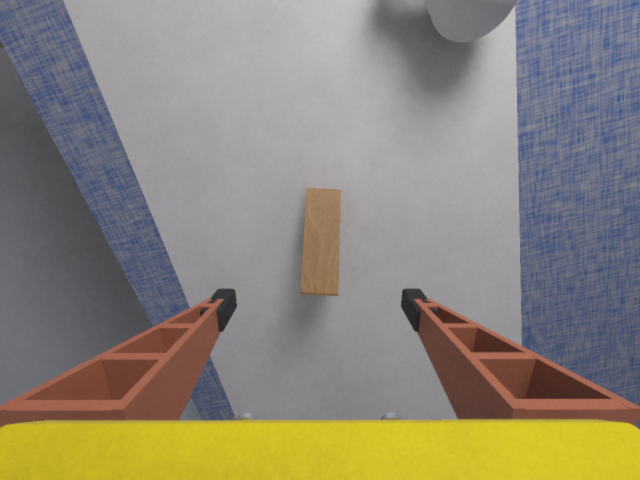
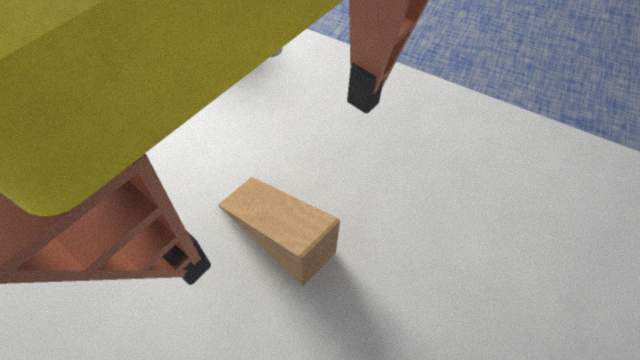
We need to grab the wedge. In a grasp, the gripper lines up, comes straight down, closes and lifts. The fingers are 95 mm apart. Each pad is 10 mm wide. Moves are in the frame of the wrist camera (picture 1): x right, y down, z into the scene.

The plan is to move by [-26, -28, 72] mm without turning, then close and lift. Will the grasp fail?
No.
